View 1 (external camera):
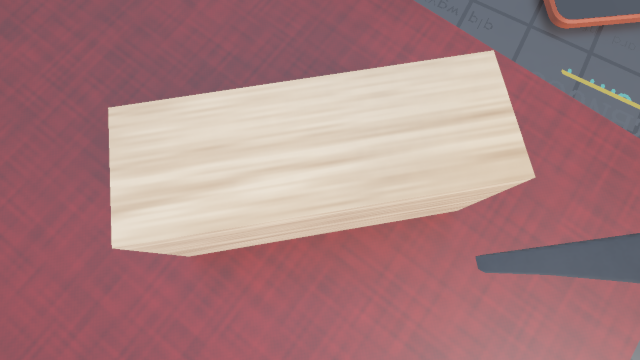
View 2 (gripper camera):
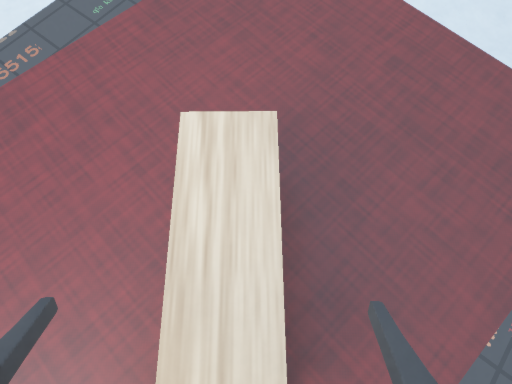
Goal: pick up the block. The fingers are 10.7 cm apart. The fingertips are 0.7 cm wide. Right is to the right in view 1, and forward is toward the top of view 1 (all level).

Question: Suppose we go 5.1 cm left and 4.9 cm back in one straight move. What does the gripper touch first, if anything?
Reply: Nothing
